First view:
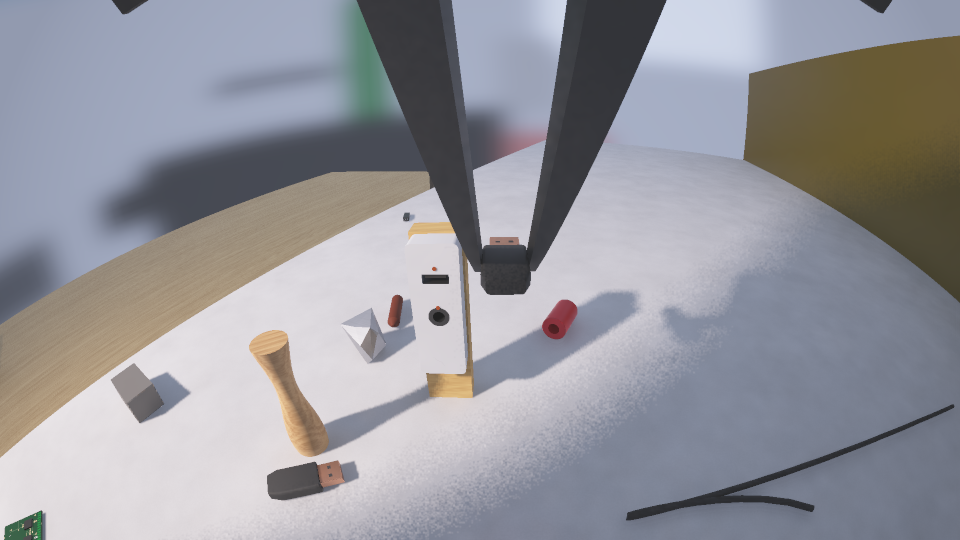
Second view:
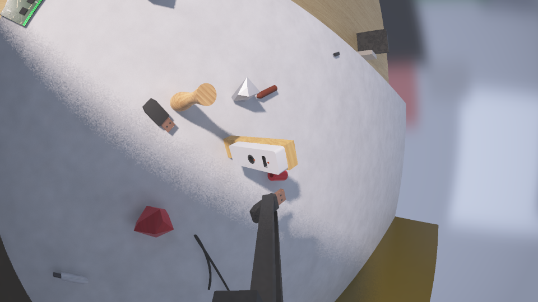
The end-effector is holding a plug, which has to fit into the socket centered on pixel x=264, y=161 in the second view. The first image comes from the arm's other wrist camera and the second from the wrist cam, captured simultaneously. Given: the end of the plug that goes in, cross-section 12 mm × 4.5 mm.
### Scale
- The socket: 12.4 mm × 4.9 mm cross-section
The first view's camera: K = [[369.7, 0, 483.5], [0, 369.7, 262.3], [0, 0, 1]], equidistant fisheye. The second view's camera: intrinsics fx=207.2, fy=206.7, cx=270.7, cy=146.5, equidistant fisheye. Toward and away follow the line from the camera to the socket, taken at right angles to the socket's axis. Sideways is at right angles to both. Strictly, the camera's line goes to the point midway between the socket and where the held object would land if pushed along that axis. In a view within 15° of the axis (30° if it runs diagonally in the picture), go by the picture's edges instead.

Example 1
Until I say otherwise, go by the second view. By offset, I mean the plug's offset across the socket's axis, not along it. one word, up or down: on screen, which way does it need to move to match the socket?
up
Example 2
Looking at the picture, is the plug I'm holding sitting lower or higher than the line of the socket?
lower
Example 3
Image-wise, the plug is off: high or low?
Low
